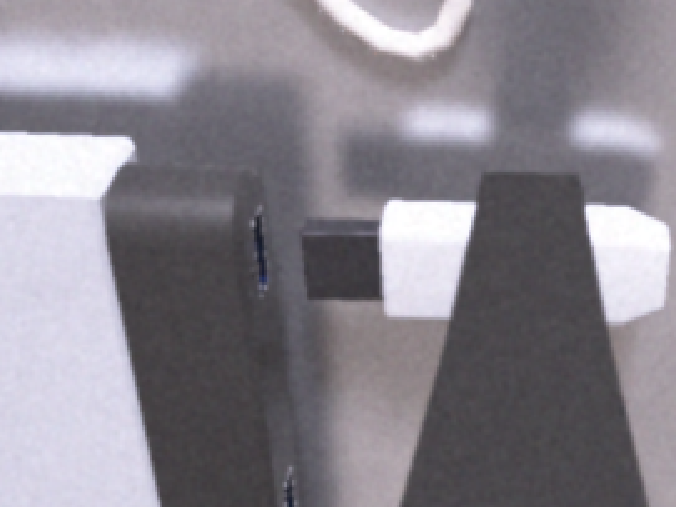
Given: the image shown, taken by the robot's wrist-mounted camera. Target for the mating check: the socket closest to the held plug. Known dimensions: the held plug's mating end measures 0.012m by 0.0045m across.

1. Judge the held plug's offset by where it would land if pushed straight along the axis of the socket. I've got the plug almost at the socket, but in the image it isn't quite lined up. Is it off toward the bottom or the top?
bottom
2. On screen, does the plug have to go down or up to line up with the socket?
Up
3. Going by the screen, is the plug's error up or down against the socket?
The error is down on the screen.
